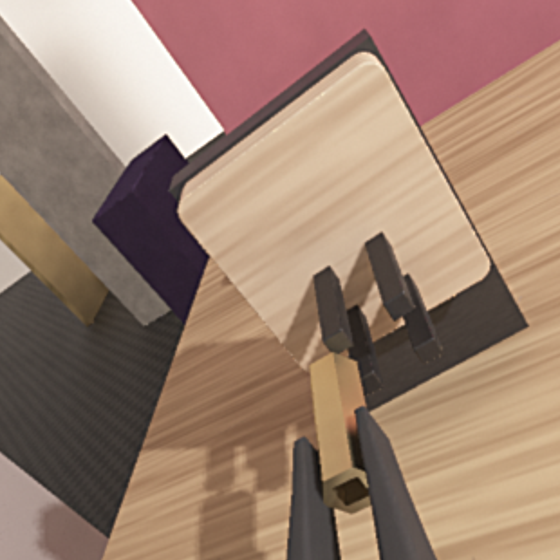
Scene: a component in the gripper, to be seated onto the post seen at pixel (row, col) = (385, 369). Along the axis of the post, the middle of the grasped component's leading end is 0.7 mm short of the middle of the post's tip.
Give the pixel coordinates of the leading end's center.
(333, 373)
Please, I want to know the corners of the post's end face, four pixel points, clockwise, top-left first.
(355, 383), (372, 373), (382, 386), (365, 396)
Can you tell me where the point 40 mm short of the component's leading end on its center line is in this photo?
(348, 471)
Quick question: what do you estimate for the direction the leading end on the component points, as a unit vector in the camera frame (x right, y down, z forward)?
[0.00, -0.62, 0.79]
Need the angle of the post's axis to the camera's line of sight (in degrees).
36°
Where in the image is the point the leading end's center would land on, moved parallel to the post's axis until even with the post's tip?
(333, 372)
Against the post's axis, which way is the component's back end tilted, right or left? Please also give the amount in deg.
0°
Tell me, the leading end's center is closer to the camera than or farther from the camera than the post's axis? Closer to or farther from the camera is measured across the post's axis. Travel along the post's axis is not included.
closer
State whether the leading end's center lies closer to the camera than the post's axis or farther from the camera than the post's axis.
closer
